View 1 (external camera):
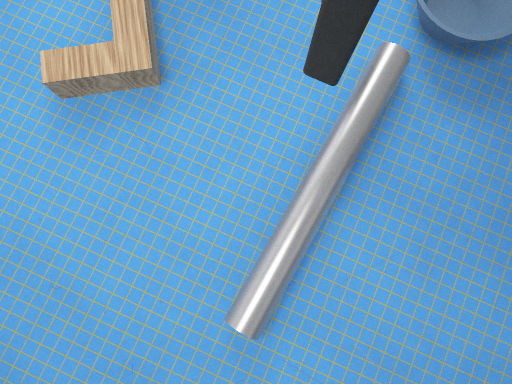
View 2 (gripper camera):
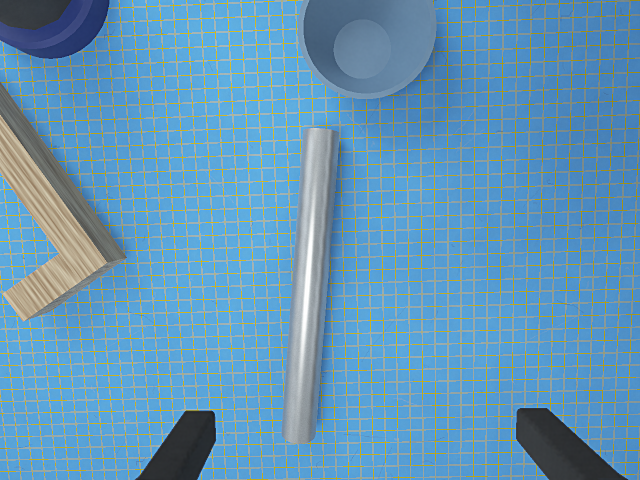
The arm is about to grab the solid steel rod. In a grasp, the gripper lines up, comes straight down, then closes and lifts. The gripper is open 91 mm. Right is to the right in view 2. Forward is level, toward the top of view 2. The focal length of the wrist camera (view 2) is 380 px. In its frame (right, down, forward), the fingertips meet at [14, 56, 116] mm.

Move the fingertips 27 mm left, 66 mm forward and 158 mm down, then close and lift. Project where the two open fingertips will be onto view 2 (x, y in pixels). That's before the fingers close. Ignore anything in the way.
[241, 208] and [369, 206]

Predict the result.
It swings in the fingers, since they grip too far from its center of mass.
